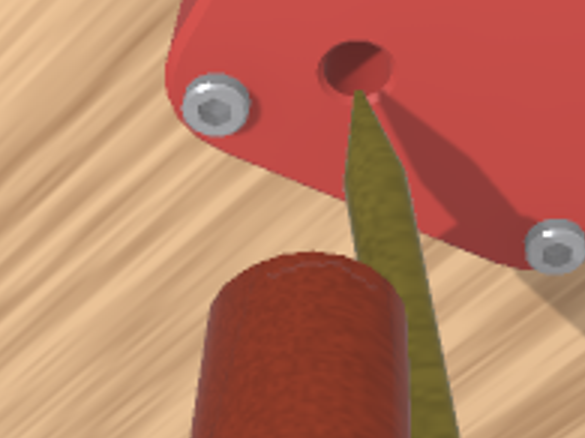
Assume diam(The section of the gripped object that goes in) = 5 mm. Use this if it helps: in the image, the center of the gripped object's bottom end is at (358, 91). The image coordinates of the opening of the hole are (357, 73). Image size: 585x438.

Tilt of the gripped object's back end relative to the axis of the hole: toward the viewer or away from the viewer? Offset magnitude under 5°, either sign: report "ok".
Away
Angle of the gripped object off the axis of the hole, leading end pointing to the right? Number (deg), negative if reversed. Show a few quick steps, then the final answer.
Leading end at (358, 91)
20 mm back along its center line: (405, 342)
If it were straight, that would be at (356, 275)
The difference has a component of 52.4 px to the right
At about 14.41 px/mm, that's 52.4 / 14.41 = 3.6 mm
Its back end leans asin(3.6 / 20) = 10° that way, so its leading end points to the left
Answer: -10
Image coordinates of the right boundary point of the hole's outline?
(391, 73)
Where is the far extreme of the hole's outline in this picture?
(357, 100)
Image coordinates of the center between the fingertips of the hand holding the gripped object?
(405, 416)
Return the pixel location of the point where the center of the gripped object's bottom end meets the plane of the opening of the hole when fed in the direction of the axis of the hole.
(358, 74)
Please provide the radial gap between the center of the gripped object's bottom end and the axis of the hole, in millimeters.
0.1 mm
